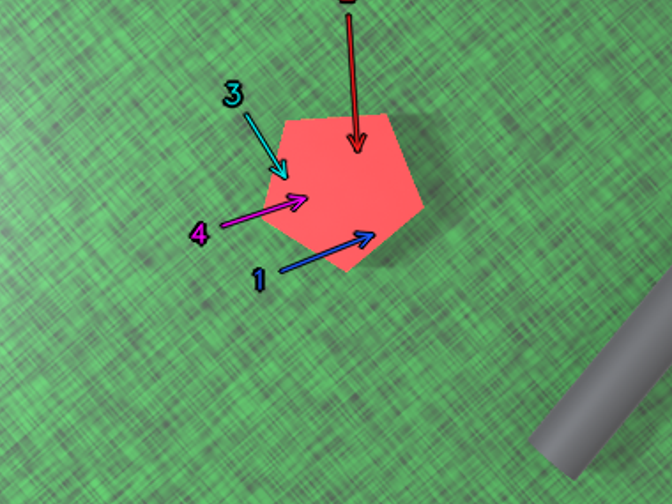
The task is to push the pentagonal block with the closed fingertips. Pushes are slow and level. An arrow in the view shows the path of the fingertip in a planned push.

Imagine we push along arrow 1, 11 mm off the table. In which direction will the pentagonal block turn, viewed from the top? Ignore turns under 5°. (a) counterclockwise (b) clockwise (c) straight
a
